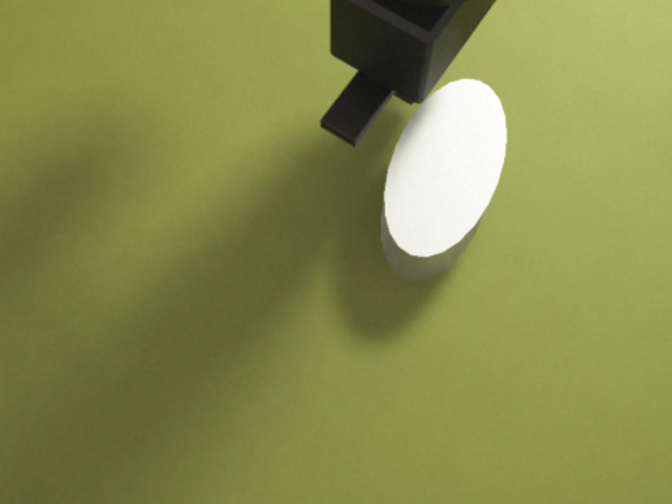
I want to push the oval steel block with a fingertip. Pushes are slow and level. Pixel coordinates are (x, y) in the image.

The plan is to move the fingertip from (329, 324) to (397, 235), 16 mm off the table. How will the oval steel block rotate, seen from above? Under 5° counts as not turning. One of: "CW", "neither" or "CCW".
neither
